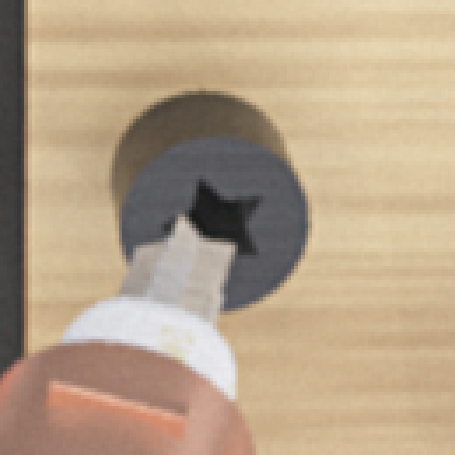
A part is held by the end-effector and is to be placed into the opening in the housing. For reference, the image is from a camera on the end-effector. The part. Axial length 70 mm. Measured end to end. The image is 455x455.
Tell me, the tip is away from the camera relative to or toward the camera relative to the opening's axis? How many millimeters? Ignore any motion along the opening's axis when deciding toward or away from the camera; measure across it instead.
toward, 7.4 mm

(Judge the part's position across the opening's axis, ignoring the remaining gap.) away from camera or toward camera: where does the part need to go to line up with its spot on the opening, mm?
away from camera, 7.4 mm

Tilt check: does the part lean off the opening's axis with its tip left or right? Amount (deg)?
right, 16°

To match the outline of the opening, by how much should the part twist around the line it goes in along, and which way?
Anticlockwise, 9°.

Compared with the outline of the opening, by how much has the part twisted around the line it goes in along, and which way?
Clockwise, 9°.
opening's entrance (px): (215, 227)
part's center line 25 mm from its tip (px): (127, 423)
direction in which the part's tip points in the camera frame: [0.16, -0.42, 0.89]
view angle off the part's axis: 29°
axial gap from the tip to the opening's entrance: 21.7 mm
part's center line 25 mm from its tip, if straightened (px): (223, 404)
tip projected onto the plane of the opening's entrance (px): (165, 166)
